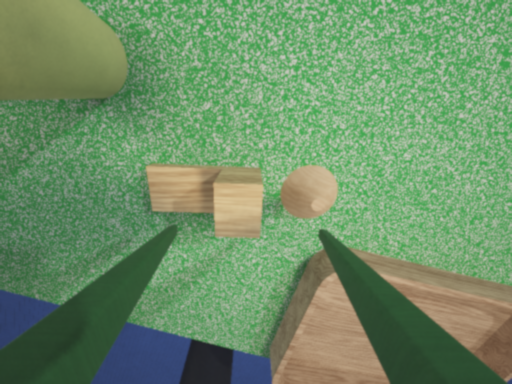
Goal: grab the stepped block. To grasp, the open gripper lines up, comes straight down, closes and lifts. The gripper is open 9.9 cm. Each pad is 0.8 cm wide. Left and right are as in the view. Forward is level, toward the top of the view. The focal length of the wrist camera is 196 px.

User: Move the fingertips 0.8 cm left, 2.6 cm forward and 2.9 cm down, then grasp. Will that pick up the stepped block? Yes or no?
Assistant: Yes

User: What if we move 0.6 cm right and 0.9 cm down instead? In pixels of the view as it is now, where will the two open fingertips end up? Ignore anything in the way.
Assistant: (190, 222) and (322, 226)

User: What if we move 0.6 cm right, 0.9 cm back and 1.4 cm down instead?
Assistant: (194, 230) and (319, 233)

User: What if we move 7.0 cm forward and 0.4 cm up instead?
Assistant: (157, 122) and (334, 129)

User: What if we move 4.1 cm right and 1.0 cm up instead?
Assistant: (235, 236) and (384, 240)

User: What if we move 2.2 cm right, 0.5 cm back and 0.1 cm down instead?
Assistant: (209, 234) and (347, 238)

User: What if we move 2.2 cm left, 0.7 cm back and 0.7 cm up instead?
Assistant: (143, 244) and (289, 247)

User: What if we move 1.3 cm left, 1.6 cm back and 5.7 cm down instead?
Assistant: (187, 213) and (285, 216)

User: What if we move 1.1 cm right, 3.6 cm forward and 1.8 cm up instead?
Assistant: (177, 189) and (355, 195)
